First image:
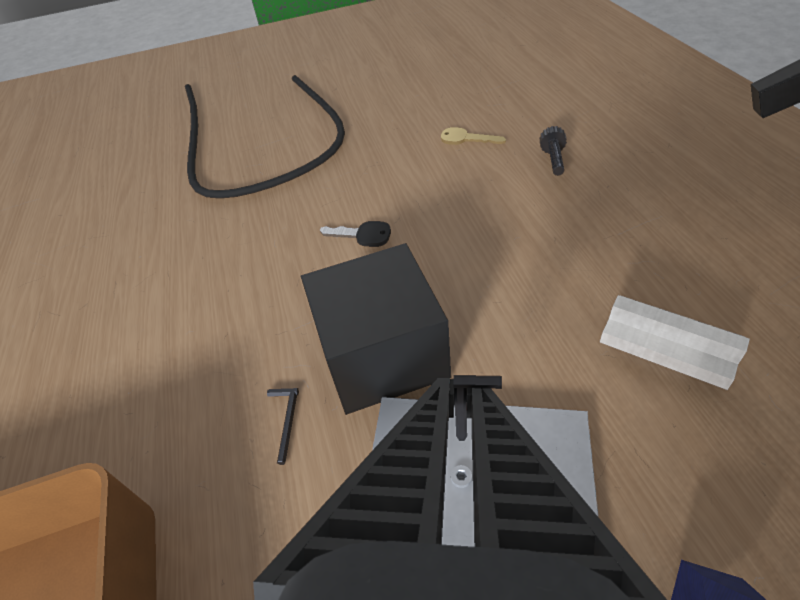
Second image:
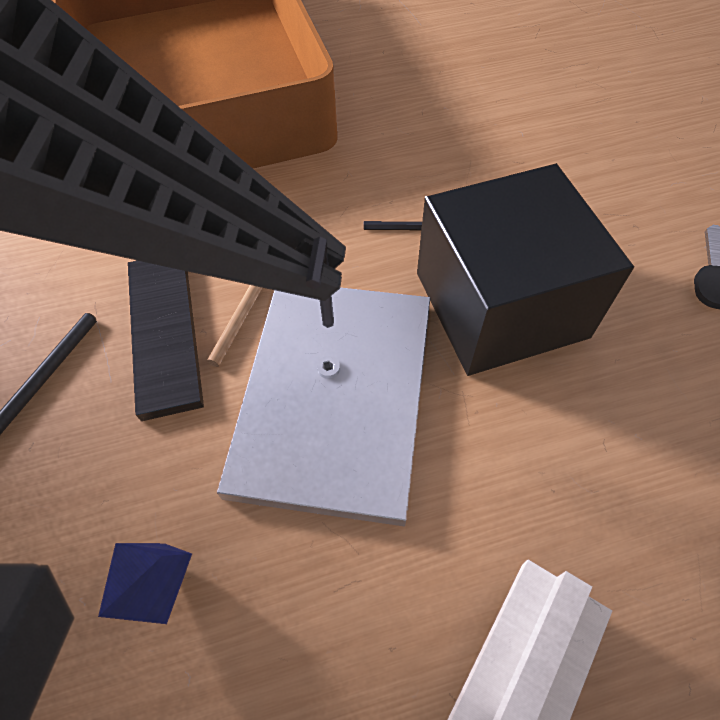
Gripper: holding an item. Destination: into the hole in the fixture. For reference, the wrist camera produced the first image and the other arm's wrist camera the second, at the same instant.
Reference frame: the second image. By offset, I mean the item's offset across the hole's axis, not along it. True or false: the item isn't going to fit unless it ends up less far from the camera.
False
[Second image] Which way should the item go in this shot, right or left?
It should go left.
